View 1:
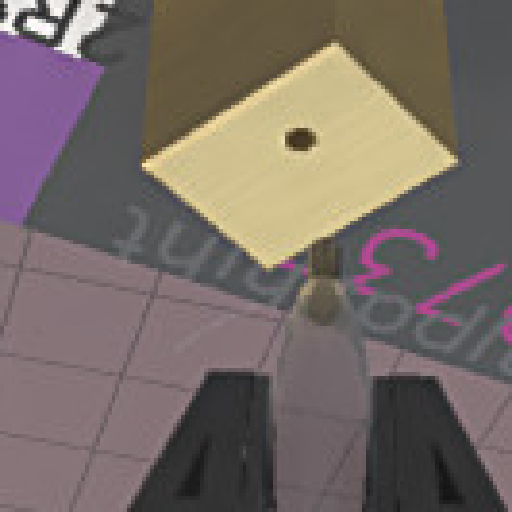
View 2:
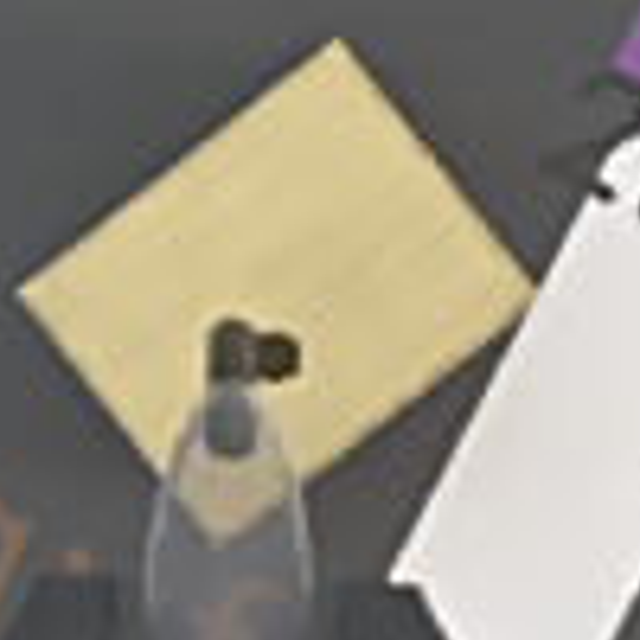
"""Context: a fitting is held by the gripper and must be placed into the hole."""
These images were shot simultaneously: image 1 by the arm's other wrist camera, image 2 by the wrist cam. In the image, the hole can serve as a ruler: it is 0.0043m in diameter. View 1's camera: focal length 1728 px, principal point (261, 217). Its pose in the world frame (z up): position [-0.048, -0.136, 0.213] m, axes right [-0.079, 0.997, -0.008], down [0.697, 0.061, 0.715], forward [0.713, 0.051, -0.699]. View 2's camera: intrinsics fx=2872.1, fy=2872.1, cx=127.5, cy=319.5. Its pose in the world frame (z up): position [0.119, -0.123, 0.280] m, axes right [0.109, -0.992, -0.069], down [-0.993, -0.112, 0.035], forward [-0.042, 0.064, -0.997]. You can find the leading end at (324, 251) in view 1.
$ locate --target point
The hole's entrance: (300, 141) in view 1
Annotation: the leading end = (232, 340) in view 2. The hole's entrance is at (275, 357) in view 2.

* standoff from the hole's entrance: 0.0180 m
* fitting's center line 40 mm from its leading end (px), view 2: (227, 603)
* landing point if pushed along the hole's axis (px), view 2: (240, 331)
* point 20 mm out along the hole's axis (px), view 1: (301, 252)
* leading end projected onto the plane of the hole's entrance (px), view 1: (322, 152)
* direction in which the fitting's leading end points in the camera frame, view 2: [0.04, -0.40, 0.91]
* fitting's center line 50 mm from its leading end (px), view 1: (320, 465)

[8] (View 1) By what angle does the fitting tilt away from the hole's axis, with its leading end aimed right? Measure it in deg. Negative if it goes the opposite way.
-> +1

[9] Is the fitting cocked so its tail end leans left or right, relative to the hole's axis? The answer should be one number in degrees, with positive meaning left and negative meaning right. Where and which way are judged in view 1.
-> +1
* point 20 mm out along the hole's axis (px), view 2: (270, 370)

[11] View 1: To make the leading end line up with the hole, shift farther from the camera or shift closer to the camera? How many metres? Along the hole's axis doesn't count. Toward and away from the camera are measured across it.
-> closer, 0.0021 m

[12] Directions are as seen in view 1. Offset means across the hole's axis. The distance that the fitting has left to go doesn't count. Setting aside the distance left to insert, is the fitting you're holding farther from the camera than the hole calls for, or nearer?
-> Farther
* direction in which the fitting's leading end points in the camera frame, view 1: [0.04, -0.40, 0.91]
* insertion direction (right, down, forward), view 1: [0.01, -0.71, 0.70]

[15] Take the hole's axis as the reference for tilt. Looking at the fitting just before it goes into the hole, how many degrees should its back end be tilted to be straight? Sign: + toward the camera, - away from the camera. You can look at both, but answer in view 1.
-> -22°

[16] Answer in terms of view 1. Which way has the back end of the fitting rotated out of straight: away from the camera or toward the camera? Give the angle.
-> Toward the camera, 22°
